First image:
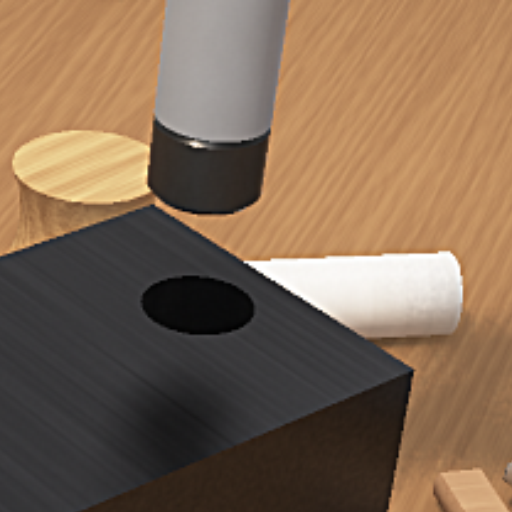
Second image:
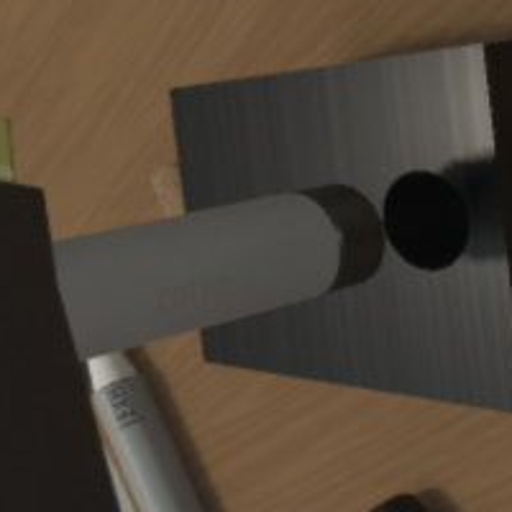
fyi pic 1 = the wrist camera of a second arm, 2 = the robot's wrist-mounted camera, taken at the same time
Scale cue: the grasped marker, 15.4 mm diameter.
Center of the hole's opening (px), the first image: (197, 305)
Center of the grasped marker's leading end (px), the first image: (203, 192)
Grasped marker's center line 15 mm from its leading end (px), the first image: (217, 85)
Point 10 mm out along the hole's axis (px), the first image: (204, 240)
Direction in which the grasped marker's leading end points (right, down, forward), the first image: [-0.07, 0.77, 0.64]
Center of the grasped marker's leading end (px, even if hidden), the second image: (345, 233)
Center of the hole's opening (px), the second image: (424, 220)
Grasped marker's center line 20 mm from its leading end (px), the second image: (250, 256)
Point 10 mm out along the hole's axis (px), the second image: (380, 231)
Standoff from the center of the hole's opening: 16.9 mm
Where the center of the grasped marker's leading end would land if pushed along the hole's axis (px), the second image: (421, 215)
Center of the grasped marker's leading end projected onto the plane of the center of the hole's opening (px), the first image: (191, 303)

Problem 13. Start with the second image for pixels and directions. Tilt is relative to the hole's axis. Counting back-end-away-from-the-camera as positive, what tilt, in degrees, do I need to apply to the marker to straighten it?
2 degrees

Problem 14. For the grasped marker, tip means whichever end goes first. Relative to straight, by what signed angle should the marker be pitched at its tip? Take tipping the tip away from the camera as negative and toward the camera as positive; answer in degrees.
+2°

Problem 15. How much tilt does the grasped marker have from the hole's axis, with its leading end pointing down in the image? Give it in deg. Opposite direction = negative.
0

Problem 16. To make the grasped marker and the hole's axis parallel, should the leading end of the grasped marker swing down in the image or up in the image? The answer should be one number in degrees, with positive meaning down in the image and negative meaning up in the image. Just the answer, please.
0

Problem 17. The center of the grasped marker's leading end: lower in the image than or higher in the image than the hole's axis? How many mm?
0.8 mm higher

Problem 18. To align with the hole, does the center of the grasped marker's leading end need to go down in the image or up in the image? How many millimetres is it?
0.8 mm down

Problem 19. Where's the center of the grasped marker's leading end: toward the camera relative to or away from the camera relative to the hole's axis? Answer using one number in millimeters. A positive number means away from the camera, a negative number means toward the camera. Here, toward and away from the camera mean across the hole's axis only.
0.3
